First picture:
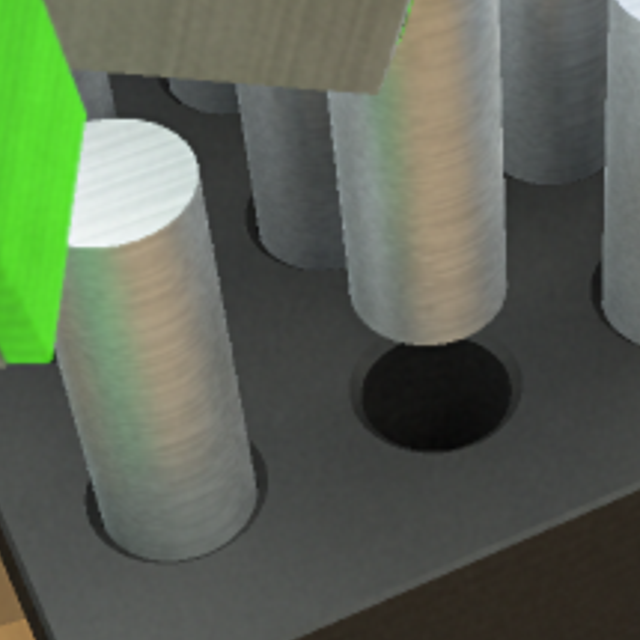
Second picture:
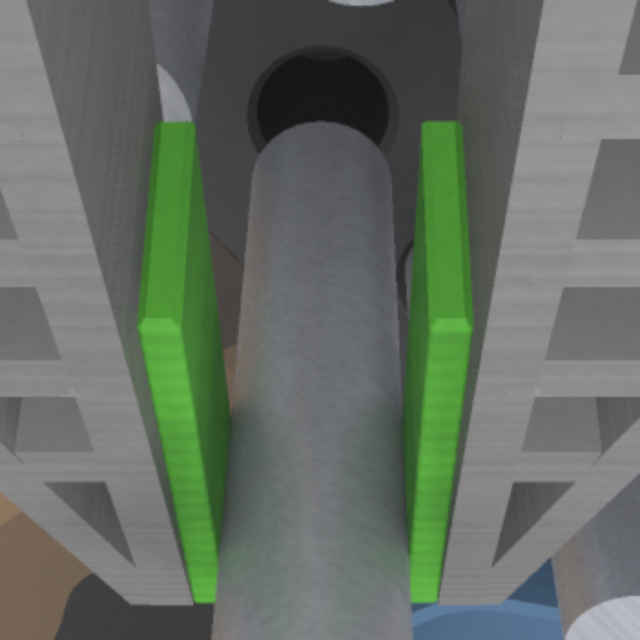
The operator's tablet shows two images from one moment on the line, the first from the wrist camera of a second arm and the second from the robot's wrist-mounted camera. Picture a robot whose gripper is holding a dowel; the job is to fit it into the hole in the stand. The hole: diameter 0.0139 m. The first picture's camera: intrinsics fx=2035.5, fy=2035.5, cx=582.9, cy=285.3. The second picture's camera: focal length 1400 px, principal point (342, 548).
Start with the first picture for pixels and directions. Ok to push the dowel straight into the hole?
Yes. It's lined up and straight, so push it straight in.
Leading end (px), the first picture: (428, 286)
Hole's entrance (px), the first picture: (436, 384)
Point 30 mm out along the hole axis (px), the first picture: (419, 148)
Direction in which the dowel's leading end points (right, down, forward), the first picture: [-0.01, 0.67, 0.74]
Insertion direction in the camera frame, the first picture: [-0.01, 0.67, 0.74]
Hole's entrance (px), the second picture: (323, 119)
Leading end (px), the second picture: (321, 186)
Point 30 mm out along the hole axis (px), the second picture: (319, 283)
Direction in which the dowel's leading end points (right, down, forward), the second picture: [0.00, -0.71, 0.71]
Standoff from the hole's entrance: 13 mm
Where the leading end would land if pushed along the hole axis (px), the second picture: (323, 118)
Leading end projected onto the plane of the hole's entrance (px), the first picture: (435, 384)

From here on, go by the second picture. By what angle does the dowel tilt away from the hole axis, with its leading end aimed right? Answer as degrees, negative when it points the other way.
0.0
